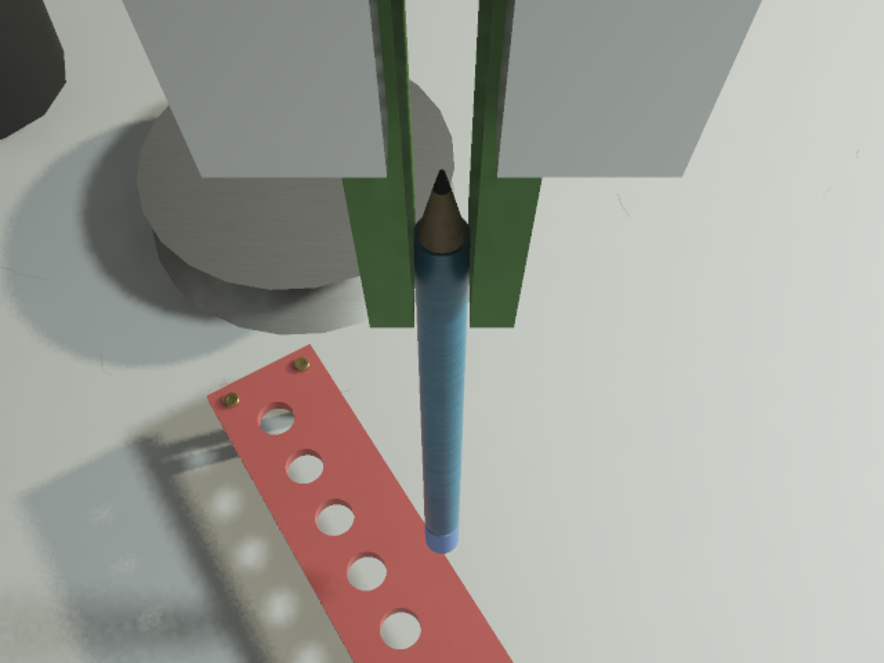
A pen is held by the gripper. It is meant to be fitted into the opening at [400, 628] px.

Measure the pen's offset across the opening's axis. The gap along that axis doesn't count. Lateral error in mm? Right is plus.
11.3 mm

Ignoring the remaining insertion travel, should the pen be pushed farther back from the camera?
No.

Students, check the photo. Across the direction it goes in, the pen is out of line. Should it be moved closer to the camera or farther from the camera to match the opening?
Closer
